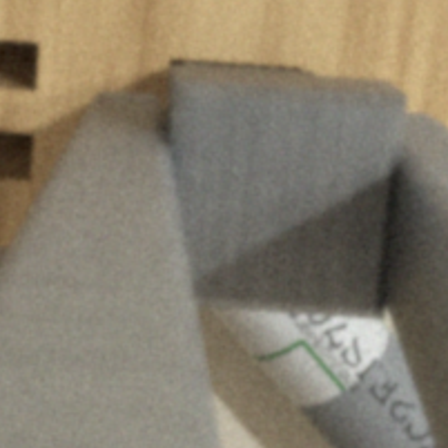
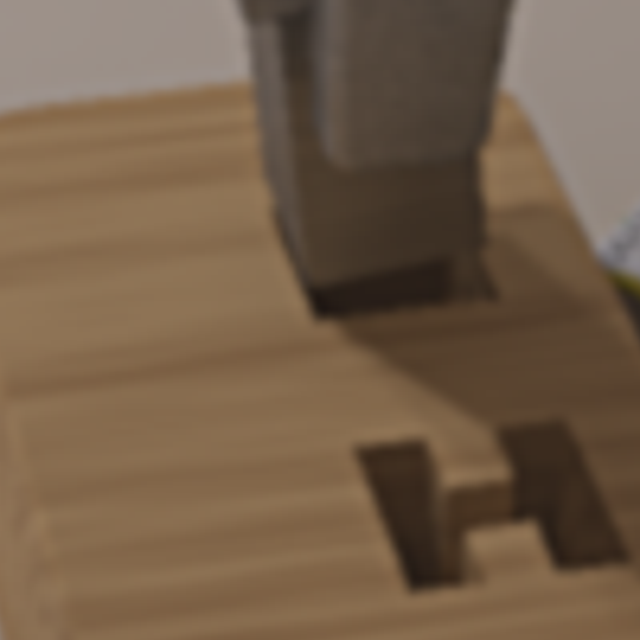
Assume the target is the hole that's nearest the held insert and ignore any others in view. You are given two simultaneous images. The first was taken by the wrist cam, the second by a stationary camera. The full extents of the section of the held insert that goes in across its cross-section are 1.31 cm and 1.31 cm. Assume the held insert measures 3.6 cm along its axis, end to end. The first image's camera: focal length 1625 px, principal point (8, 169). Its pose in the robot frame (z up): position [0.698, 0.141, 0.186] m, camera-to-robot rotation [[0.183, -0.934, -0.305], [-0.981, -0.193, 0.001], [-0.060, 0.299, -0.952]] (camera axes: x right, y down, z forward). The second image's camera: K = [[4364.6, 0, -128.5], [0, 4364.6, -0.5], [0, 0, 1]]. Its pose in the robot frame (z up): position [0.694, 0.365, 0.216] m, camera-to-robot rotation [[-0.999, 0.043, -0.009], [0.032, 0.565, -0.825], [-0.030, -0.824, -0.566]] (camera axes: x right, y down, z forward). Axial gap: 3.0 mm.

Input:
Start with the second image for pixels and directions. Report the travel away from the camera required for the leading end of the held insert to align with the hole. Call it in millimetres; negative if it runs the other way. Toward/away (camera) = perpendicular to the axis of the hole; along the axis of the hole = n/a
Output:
-0.8
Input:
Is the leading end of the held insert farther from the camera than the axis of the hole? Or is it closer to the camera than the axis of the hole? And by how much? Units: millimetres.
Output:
Farther, 0.8 mm
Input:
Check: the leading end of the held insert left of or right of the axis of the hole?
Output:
Left
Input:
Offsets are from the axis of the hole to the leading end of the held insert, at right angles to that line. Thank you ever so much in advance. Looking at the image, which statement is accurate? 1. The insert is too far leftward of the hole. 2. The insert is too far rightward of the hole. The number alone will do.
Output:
1
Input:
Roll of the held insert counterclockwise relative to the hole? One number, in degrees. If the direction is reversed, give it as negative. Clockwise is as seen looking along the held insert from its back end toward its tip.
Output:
0.0
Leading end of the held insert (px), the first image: (242, 130)
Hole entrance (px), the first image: (229, 126)
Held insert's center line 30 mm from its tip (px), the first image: (273, 189)
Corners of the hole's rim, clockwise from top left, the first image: (169, 58), (302, 67), (288, 192), (159, 183)
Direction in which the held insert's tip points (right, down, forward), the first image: [0.05, -0.18, 0.98]
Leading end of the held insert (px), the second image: (374, 212)
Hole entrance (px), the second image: (382, 253)
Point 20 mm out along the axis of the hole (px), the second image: (393, 22)
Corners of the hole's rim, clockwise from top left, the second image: (268, 208), (449, 186), (500, 298), (314, 322)
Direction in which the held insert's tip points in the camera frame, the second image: [0.15, 0.80, 0.57]
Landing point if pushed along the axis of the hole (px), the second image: (373, 245)
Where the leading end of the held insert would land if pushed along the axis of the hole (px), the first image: (239, 122)
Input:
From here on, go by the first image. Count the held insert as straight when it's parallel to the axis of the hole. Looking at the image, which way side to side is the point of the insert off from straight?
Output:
Left
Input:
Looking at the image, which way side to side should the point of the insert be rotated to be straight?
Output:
Right
